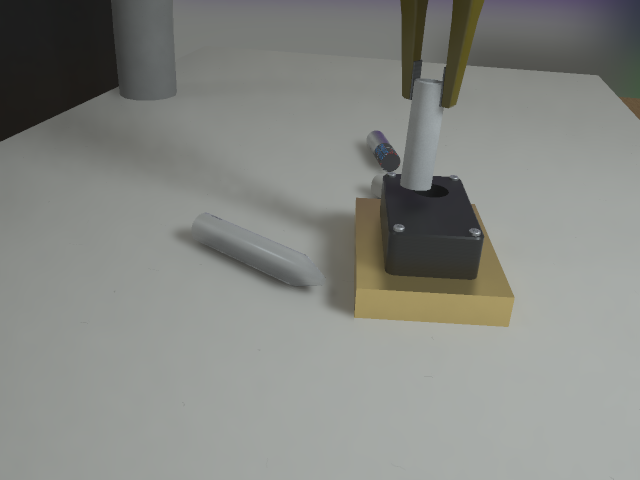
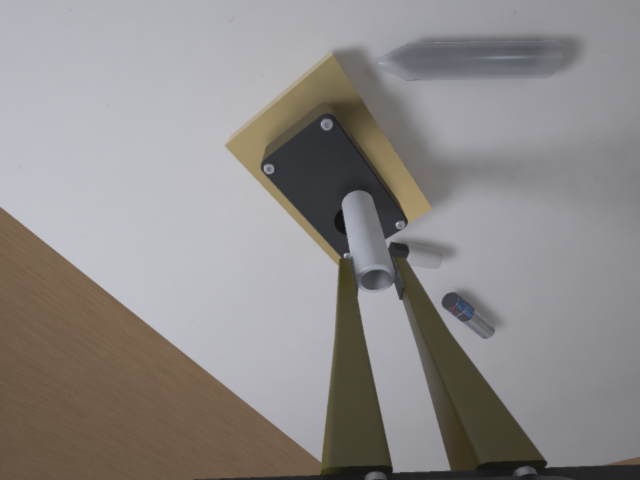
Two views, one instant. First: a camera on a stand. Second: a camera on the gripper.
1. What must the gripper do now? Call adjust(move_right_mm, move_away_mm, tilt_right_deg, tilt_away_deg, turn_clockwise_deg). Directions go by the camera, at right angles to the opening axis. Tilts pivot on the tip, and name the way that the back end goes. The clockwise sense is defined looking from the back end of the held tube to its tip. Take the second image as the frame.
adjust(-6.0, 15.4, 1, -5, 0)
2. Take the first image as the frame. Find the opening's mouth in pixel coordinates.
(430,190)
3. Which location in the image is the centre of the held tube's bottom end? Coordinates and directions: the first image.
(415,185)
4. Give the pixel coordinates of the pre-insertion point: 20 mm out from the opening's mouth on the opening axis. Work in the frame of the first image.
(434,160)
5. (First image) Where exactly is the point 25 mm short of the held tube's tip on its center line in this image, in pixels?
(421,146)
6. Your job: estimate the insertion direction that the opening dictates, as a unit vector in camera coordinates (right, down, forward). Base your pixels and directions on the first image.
[-0.04, 0.89, 0.46]
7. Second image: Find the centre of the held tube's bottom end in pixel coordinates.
(357,204)
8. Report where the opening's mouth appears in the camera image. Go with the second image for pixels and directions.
(351,220)
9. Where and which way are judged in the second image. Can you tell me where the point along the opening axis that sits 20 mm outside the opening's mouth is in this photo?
(355,237)
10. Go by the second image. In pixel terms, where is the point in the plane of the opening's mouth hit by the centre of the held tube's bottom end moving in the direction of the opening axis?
(356,198)
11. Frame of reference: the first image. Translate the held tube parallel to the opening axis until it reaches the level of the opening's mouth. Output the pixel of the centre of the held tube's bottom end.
(414,196)
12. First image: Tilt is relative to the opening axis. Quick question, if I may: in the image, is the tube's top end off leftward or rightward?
It is off 2° rightward.
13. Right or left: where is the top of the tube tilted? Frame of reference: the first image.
right
